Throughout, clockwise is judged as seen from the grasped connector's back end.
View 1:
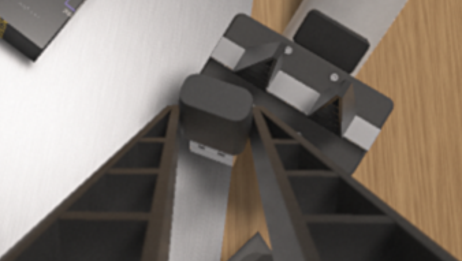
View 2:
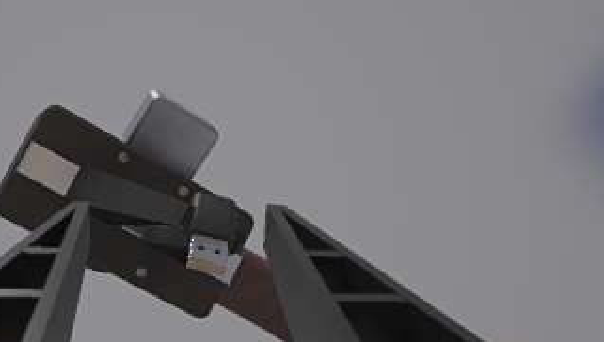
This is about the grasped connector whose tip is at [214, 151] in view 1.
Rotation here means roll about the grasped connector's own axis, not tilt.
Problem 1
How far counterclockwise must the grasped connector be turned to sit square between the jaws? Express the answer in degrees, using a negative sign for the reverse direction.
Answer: 21

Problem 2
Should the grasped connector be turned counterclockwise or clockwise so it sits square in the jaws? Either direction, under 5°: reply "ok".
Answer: counterclockwise
